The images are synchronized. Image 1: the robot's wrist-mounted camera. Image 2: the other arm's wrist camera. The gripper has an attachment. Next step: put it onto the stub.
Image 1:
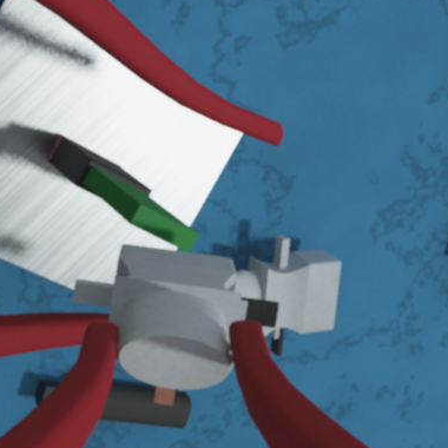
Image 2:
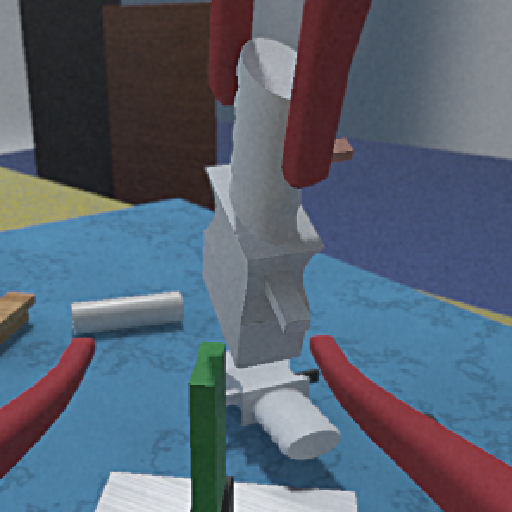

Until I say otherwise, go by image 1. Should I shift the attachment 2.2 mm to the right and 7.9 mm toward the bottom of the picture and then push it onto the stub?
Not yet. That move goes the wrong way. Tilt the attachment's back end 22 deg to the right and 7 deg toward the bottom of the picture, pivoting on its leading end. Roll it 23 deg clockwise, as seen from its back end. Move the attachment 2.2 mm to the right and 7.9 mm toward the top of the picture. Then push it straight on.

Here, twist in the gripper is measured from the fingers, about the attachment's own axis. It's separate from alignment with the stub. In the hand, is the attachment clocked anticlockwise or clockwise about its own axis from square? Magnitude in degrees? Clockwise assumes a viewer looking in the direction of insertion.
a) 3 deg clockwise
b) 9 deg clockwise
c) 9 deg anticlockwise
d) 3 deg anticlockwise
b
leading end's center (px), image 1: (173, 277)
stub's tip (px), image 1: (165, 229)
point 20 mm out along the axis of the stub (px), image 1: (201, 258)
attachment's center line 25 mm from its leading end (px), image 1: (173, 312)
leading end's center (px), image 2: (249, 313)
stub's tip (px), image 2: (208, 362)
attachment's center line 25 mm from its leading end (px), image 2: (260, 216)
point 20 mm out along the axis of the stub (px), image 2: (206, 268)
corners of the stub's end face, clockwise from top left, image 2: (201, 341), (225, 342), (215, 385), (188, 384)
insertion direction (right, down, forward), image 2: [0.01, 0.94, 0.35]
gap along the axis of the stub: 9.9 mm
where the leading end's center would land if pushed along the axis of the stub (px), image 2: (248, 358)
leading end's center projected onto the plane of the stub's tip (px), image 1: (156, 262)

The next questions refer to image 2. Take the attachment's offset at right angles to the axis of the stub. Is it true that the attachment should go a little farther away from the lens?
No

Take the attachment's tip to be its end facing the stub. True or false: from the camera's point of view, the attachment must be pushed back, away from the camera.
False

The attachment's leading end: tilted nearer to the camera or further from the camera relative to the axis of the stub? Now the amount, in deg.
further, 23 deg
